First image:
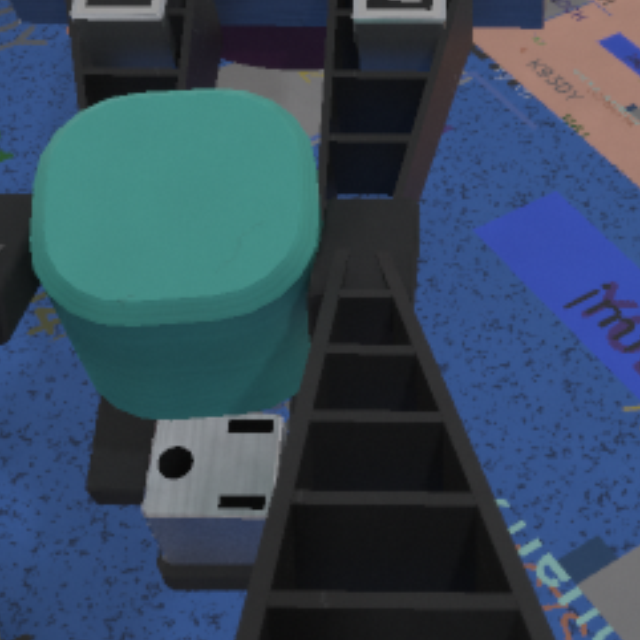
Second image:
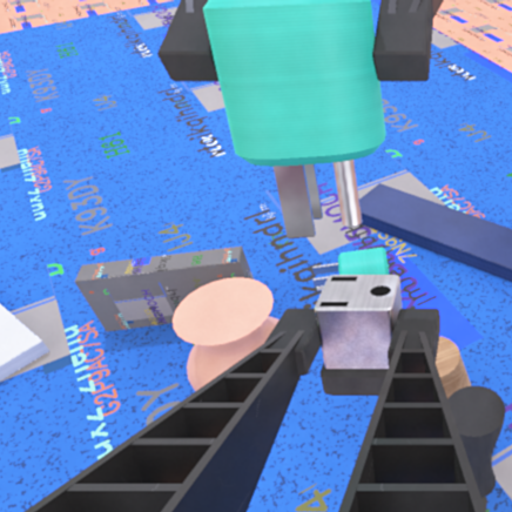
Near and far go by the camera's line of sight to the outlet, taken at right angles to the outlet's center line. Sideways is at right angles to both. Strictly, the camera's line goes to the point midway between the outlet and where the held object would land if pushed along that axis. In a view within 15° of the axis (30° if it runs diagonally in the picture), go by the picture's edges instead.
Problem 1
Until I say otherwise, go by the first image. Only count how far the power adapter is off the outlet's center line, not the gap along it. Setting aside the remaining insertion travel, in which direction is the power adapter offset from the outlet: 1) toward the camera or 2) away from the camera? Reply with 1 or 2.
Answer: 2
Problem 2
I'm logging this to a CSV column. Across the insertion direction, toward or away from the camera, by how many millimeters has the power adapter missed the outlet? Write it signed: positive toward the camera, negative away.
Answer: -3.0
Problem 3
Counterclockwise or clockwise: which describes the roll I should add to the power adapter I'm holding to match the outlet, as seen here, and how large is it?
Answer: Clockwise, 7°.
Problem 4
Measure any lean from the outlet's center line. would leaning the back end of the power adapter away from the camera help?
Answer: yes
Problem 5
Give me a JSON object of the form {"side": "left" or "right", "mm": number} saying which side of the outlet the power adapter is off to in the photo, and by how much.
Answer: {"side": "right", "mm": 5.7}
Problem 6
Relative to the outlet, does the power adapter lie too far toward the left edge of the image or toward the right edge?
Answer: It lies too far toward the right edge.
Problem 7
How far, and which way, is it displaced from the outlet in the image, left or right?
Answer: 5.7 mm right
